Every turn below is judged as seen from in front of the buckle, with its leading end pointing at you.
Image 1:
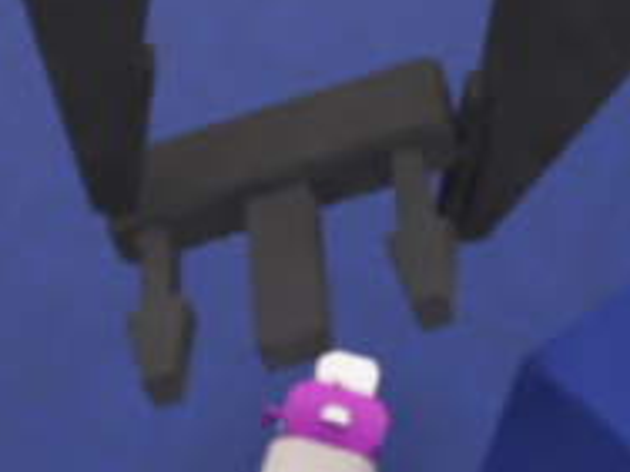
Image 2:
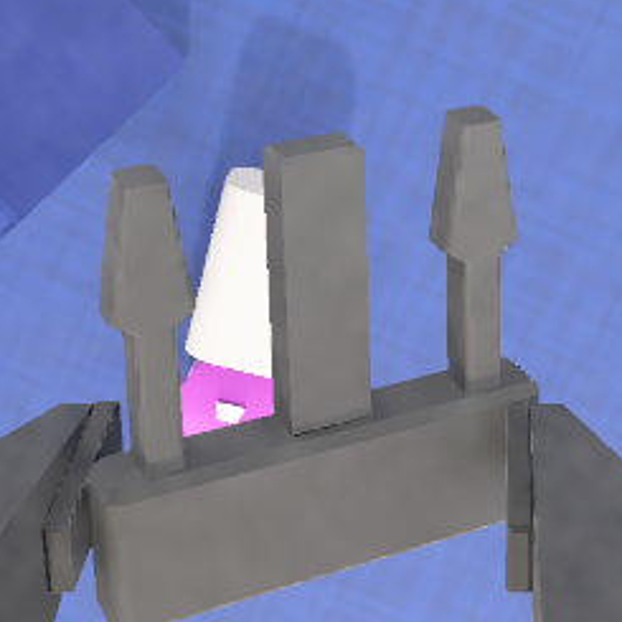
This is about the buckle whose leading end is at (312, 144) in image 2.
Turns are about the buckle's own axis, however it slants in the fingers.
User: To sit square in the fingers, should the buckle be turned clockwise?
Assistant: Yes

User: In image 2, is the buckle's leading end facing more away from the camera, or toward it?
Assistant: Toward
